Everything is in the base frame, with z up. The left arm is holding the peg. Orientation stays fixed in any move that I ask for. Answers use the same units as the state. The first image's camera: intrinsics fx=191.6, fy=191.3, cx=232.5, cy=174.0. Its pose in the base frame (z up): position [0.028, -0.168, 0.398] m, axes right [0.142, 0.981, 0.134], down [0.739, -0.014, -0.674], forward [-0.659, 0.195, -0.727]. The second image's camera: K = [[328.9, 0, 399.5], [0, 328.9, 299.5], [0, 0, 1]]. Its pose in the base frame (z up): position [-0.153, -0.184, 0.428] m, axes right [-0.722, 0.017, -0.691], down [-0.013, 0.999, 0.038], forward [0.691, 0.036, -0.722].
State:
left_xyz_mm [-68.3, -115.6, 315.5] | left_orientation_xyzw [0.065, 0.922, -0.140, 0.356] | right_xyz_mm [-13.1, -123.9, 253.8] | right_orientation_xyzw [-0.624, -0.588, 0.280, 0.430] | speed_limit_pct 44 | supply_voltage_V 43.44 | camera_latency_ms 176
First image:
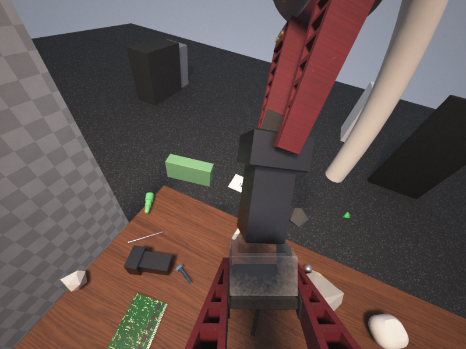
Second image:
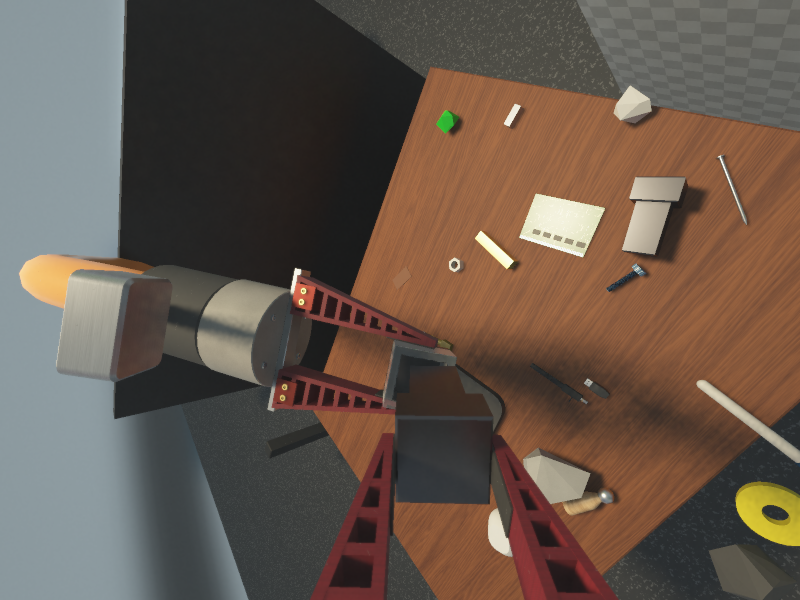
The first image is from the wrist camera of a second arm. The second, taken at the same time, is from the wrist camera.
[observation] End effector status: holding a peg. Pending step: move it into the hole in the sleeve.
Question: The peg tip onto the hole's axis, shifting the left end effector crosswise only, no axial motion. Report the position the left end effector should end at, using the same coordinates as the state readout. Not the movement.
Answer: [-63.2, -117.7, 320.8]

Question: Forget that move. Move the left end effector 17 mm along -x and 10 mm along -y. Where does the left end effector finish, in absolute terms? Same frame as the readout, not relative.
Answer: [-85.3, -125.6, 315.5]
